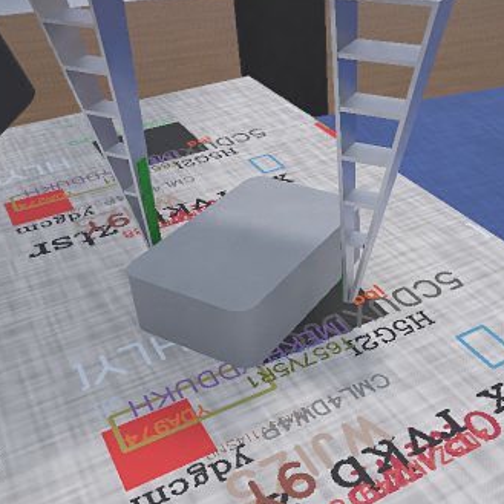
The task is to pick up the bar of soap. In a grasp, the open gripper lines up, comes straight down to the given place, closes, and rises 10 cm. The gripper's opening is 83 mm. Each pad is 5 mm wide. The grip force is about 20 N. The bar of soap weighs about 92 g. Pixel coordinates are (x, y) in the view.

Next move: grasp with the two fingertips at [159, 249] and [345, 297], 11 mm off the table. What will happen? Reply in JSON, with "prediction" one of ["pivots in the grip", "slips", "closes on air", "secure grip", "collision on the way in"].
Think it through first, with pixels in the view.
Way in: clear.
The fingers overlap it by 14 mm from their tips.
Width at the pads: 54 mm
Once gripped, the pads press on it head-on.
Weight: about 92 g
Center of mass: [253, 261], 6 mm horizontally from the middle of where it's gripped
The pads can hold that.
Answer: {"prediction": "secure grip"}
